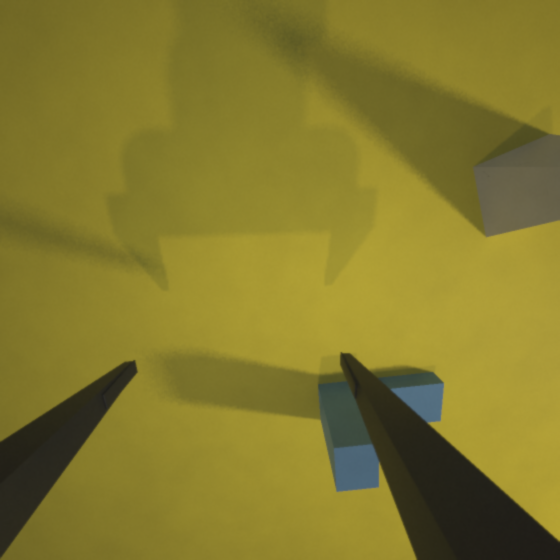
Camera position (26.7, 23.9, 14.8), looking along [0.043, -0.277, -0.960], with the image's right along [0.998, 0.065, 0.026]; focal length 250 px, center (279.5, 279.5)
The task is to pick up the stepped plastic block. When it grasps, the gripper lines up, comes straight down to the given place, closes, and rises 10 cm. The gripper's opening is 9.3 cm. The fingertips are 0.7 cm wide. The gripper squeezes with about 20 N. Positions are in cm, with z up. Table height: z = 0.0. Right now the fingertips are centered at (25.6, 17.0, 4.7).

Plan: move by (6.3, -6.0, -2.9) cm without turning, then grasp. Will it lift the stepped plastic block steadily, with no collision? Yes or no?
Yes

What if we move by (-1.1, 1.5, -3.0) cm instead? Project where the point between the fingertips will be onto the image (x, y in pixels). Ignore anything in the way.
(227, 306)

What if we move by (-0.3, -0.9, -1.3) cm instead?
(236, 362)

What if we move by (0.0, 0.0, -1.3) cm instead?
(242, 347)

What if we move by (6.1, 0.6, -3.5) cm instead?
(350, 322)

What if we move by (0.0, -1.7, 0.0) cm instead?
(238, 392)

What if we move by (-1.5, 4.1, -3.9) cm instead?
(221, 256)

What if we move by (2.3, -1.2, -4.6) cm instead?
(283, 338)
